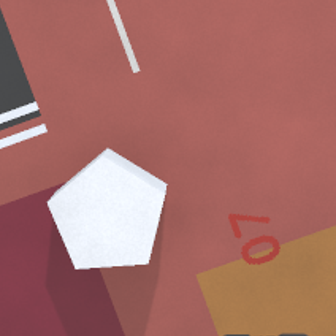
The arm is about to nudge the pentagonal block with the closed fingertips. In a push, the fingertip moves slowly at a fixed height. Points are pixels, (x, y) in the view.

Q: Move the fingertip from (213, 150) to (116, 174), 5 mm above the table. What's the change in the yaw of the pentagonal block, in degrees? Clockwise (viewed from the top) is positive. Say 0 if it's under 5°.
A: -23
